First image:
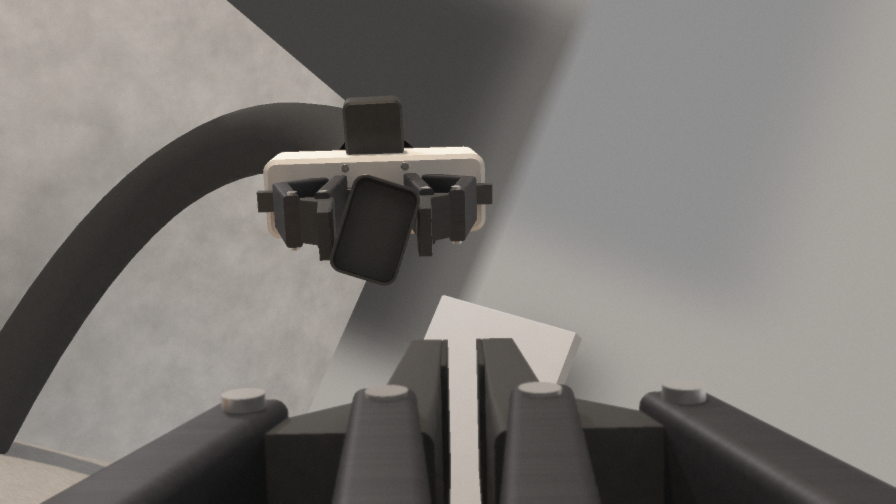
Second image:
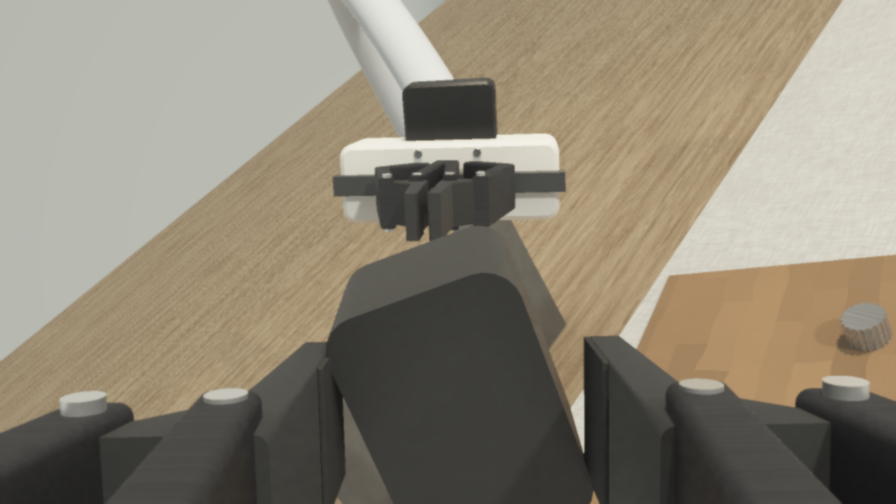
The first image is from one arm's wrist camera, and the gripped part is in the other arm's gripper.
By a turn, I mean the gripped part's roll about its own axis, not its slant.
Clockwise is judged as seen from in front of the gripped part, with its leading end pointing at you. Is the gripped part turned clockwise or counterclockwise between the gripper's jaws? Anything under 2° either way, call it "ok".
Clockwise
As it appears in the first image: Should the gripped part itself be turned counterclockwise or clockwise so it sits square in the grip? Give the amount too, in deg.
20° counterclockwise
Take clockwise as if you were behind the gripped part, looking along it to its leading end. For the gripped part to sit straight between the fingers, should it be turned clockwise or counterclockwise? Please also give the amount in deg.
20° clockwise
